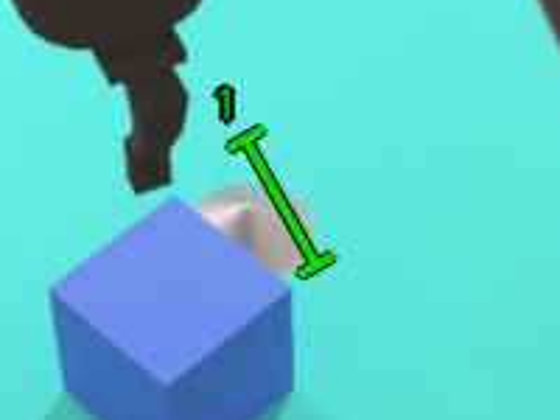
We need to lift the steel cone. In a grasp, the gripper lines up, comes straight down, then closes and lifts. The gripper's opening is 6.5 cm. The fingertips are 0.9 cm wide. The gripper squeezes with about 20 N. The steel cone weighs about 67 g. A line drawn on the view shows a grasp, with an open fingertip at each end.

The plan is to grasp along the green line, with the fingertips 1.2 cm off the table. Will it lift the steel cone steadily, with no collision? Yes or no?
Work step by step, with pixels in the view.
Open fingertips: (245, 139) and (316, 265)
Way in: clear.
Between the pads: nothing. They close 0.2 cm short of it.
Answer: No
